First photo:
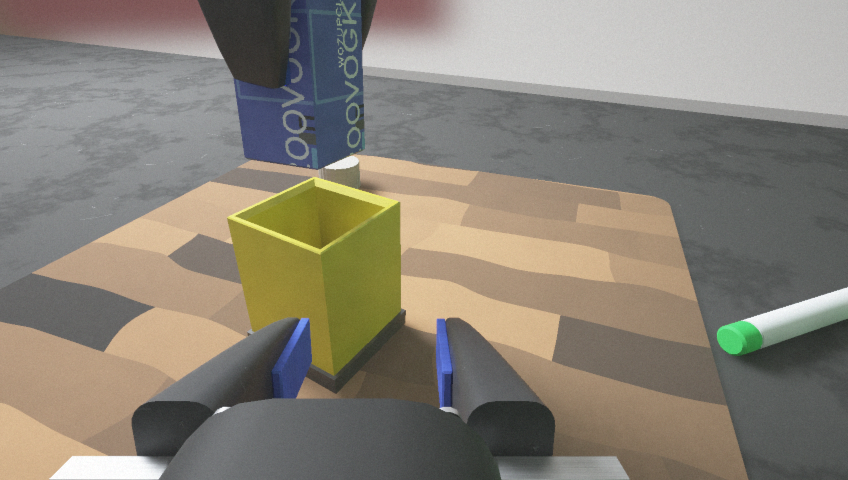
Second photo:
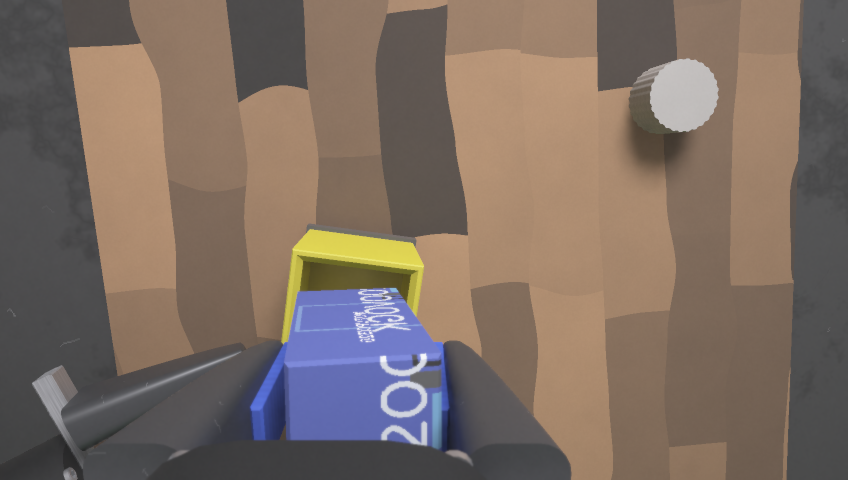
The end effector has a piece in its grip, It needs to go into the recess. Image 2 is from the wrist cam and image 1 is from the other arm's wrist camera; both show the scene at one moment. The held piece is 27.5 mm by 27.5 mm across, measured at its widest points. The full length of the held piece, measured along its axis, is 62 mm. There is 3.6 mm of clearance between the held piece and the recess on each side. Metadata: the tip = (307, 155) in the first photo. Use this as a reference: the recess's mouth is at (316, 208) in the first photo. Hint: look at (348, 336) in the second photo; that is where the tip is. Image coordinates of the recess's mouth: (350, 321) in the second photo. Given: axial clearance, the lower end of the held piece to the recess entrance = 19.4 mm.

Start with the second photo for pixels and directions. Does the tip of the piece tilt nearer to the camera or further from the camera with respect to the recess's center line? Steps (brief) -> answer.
If it were straight, the piece would be seen about 18° from end-on
It's seen about 16° from end-on
Its rear end leans 18 - 16 = 2° nearer to the camera, so its tip points further from the camera
=> Further
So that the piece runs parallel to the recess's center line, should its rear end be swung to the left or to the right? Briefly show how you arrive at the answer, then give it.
Tip at (348, 336)
50 mm back along its center line: (361, 407)
If it were straight, that would be at (337, 416)
The difference has a component of 22.1 px to the right
At about 5.08 px/mm, that's 22.1 / 5.08 = 4.4 mm
Its rear end leans asin(4.4 / 50) = 5° that way, so its tip points to the left
=> Left
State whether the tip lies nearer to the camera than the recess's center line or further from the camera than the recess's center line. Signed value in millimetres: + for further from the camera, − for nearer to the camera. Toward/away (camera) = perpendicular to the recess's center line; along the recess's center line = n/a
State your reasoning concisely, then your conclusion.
The second photo: tip at (348, 336), recess at (350, 321)
The first photo: tip at (307, 155), recess at (316, 208)
Let g be the gap along the axis, d the offset away from the second photo's camera, and s the offset to the right in the second photo
s ≈ -0.1 mm
In the second photo it looks 4.2 mm out along the axis: 0.29 g + 0.96 d = 4.2
In the first photo it looks 17.8 mm out along the axis: 0.9 g - 0.32 d + 0.31 s = 17.8
Solving: g = 19.3 mm, d = -1.5 mm
=> -1.5
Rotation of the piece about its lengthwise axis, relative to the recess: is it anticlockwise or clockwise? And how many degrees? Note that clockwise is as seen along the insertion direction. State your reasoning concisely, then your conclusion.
Across its tip, its midline runs from (301, 338) to (393, 334)
Matched to the recess, that would run from (302, 332) to (392, 340)
So it's rolled about 8° anticlockwise
=> Anticlockwise, 8 deg
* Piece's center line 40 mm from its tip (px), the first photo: (296, 20)
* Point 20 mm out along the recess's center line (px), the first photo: (310, 154)
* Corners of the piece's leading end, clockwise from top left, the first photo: (248, 159), (299, 142), (362, 151), (317, 170)
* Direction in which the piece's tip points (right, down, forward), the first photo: [-0.02, 0.91, 0.41]
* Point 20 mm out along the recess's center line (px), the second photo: (347, 341)
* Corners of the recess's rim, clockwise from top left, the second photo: (302, 262), (411, 275), (396, 378), (289, 367)
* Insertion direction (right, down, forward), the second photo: [-0.08, -0.14, 0.99]
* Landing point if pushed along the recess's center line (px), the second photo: (350, 317)
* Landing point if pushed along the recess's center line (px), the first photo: (313, 207)
